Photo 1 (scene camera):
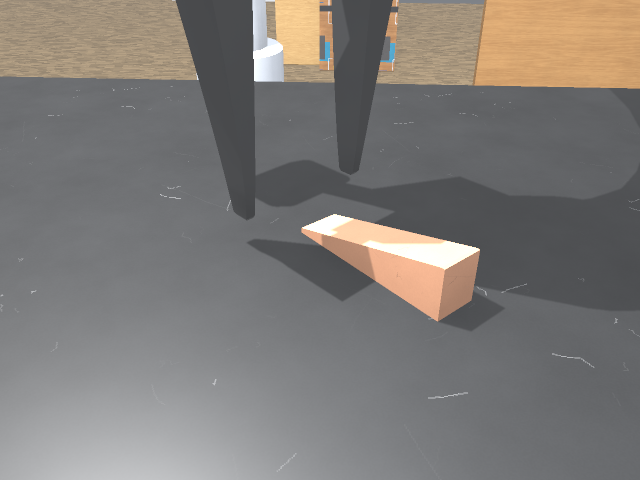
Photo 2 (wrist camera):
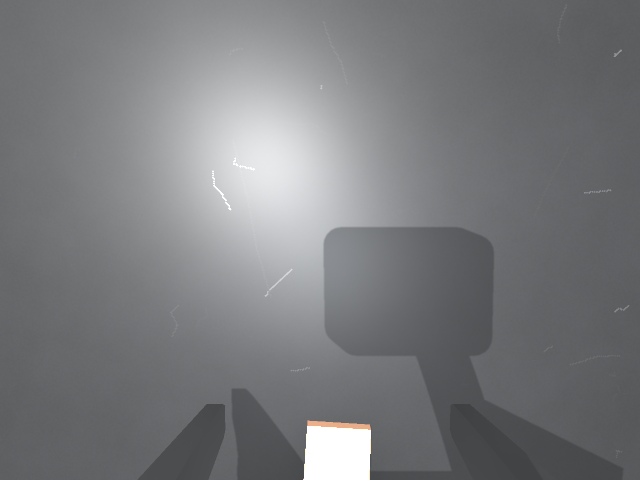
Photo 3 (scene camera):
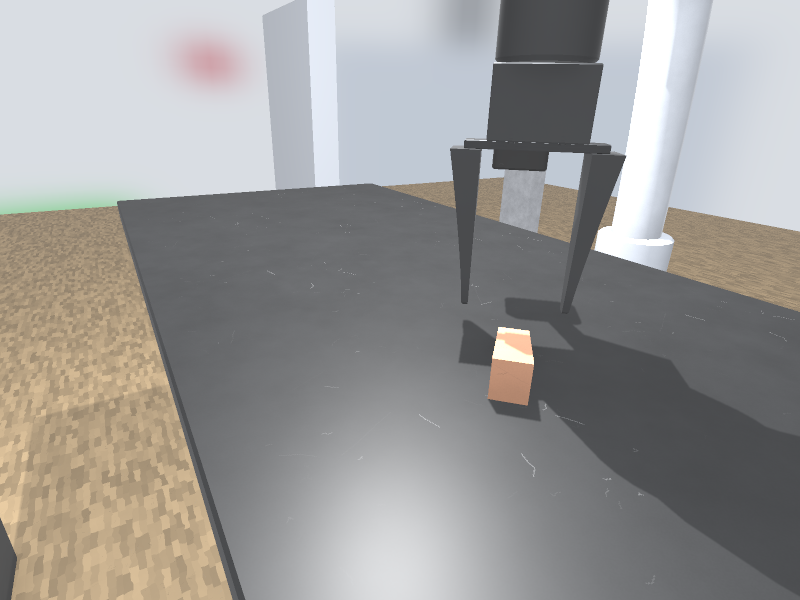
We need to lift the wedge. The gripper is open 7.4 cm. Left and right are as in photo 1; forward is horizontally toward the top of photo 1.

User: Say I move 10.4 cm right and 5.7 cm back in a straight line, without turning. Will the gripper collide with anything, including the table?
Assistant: Yes
